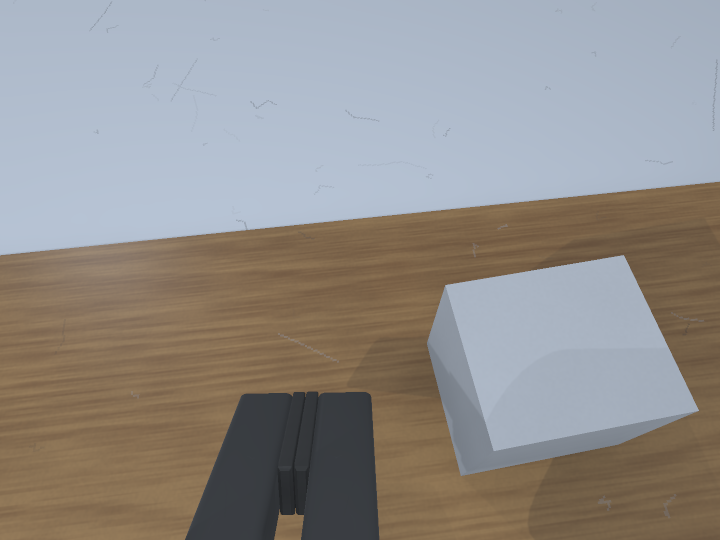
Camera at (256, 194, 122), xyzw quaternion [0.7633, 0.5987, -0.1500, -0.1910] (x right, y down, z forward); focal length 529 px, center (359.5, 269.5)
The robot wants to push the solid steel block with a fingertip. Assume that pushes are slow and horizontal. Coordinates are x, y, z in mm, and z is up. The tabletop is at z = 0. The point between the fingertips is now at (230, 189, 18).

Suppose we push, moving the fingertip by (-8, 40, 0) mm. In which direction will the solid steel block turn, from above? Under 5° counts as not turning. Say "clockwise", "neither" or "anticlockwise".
clockwise
